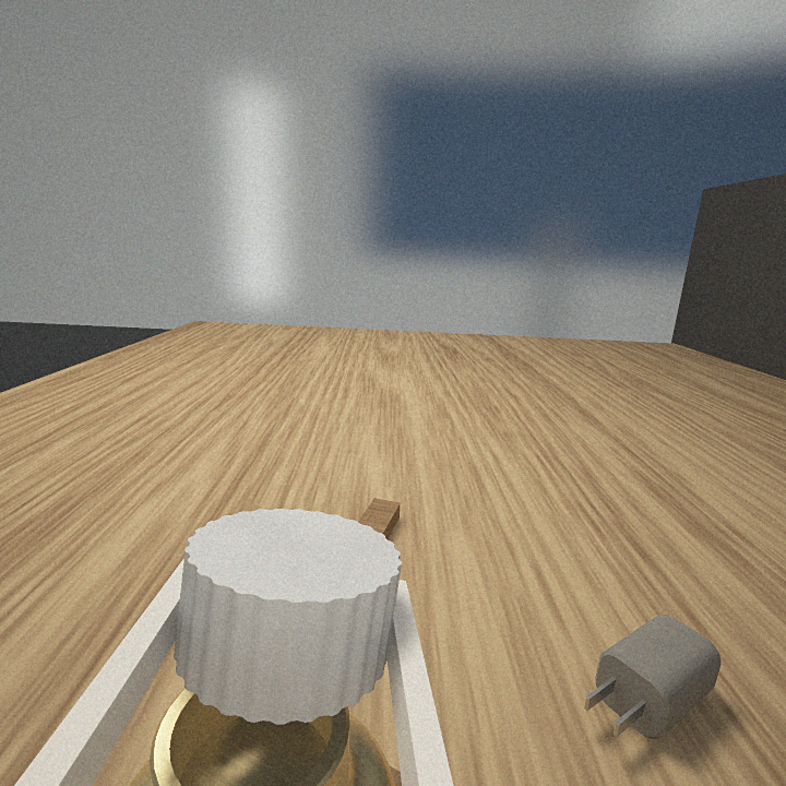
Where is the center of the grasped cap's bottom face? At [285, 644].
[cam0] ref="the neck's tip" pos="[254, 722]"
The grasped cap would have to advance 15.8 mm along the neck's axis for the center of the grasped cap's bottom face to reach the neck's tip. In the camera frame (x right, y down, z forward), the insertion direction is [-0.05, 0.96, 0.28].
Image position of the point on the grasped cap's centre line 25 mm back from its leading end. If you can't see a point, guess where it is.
[297, 553]

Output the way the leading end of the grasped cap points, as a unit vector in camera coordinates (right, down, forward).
[-0.14, 0.98, 0.10]

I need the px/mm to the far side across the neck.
3.6

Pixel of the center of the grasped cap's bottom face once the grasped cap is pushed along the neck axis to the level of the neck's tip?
[286, 691]

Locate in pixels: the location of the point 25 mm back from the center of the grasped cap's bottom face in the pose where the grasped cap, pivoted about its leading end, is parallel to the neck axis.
[284, 562]

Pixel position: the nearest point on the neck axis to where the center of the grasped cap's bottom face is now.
[252, 672]

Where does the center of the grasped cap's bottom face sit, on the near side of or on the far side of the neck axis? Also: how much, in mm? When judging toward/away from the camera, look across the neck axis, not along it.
far side, 7.5 mm

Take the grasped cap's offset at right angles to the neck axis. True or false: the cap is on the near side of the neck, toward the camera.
False

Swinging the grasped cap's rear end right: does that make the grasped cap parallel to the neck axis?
no

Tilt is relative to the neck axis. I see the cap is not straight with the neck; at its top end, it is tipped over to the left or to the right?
It is tipped to the right.

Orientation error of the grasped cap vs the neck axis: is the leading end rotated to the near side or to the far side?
near side

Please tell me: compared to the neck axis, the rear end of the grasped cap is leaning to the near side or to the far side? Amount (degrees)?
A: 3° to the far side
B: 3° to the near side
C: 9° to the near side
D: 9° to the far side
D
